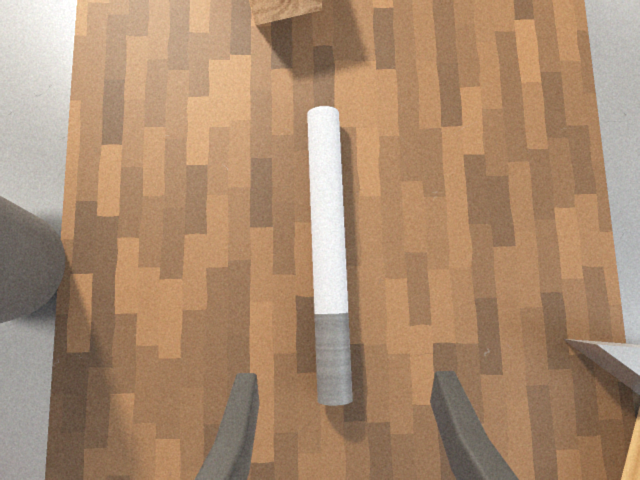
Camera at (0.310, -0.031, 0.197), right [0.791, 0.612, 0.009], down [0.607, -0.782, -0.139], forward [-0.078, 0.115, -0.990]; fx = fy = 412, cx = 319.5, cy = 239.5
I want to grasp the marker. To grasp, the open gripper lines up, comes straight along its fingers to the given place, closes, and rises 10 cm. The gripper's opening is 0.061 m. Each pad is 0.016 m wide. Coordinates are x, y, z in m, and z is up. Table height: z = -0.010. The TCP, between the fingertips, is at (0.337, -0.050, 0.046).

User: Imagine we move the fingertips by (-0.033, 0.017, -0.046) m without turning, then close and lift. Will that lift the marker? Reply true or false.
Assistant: true

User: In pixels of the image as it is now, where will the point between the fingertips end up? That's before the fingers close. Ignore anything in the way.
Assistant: (303, 293)

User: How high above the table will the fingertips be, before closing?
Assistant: 0.010 m
